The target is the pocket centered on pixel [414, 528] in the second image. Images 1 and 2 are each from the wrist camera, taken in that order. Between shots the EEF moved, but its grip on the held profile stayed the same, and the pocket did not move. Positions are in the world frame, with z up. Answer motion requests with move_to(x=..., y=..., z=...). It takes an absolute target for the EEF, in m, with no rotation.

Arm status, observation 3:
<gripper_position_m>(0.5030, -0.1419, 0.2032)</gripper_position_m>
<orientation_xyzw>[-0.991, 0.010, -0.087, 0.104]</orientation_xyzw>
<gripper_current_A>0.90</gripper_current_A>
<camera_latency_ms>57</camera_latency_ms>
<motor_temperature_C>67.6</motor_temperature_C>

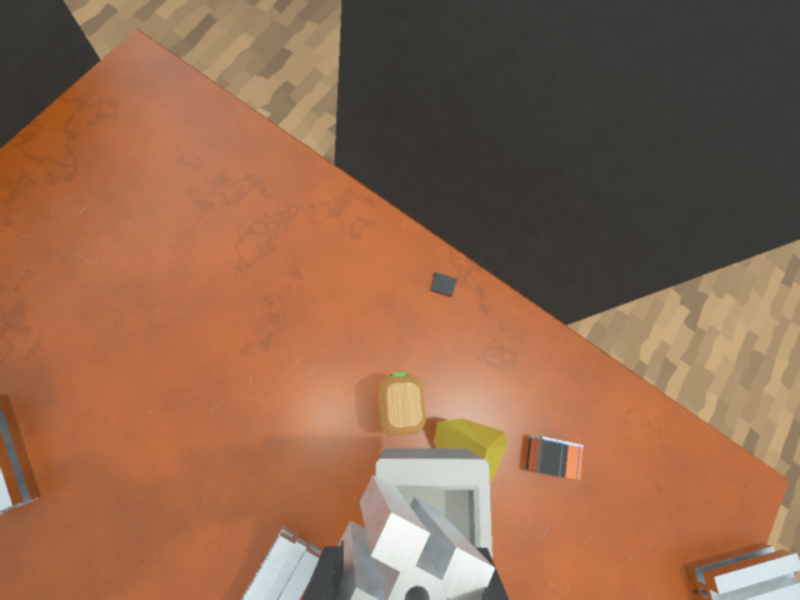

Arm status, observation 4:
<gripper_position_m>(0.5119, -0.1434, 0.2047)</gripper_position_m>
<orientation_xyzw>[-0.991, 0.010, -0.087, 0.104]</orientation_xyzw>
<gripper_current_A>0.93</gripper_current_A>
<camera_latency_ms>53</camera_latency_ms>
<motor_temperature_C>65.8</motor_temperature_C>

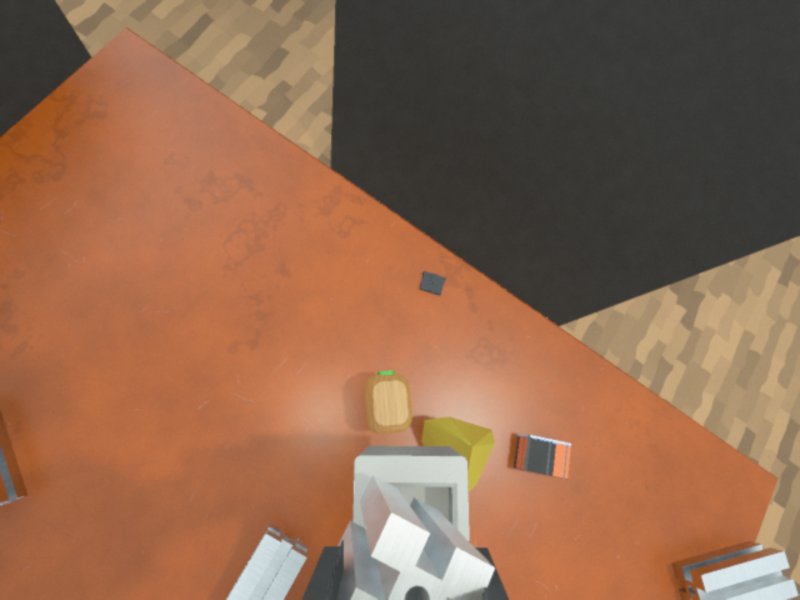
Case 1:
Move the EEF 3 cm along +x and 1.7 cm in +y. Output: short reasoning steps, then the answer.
Now at (0.5119, -0.1434, 0.2047)
Move by (0.0300, 0.0170, 0.0000)
x: 0.5119 + 0.0300 = 0.5419
y: -0.1434 + 0.0170 = -0.1264
z: 0.2047 + 0.0000 = 0.2047
Final answer: move_to(x=0.5419, y=-0.1264, z=0.2047)

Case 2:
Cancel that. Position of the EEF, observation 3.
(0.5030, -0.1419, 0.2032)
